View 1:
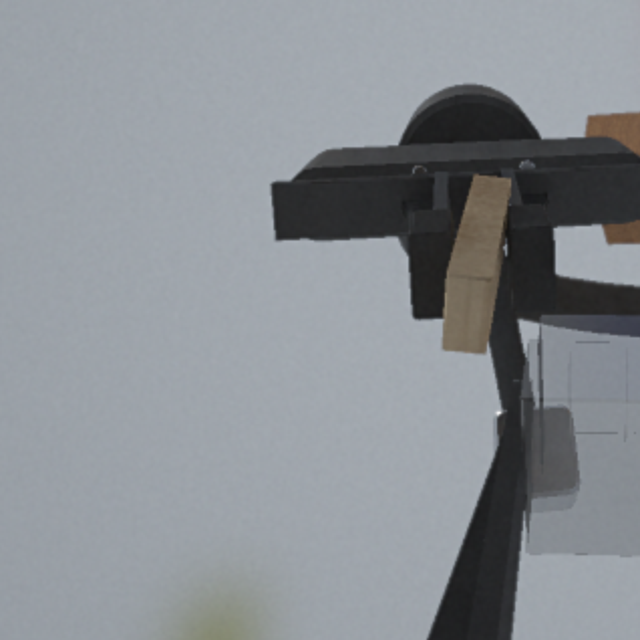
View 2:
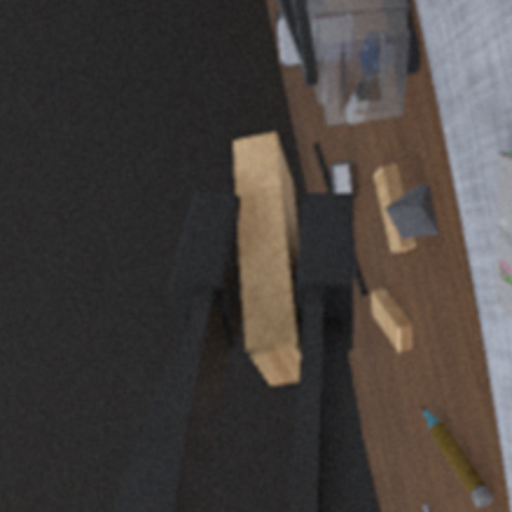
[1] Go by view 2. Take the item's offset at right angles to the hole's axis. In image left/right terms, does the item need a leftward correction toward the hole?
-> No
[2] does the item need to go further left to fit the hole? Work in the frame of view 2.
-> no
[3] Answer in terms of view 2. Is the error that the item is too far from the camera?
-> No
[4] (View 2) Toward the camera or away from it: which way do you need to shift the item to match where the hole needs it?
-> Away
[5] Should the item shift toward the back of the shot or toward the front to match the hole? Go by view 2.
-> Toward the back
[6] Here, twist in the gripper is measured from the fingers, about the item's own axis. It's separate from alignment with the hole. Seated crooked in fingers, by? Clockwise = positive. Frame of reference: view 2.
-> -6°
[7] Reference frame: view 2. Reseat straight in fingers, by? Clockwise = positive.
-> +6°
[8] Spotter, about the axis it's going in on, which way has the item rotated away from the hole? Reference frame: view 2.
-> Counterclockwise
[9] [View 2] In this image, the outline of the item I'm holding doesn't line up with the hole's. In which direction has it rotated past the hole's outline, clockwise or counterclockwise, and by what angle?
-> Counterclockwise, 7°.
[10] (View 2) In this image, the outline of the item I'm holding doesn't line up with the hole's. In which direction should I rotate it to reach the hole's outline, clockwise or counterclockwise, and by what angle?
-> Clockwise, 7°.
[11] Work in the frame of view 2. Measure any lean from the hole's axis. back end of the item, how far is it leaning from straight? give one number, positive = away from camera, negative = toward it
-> -2°
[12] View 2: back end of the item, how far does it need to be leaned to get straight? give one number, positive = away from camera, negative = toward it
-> +2°
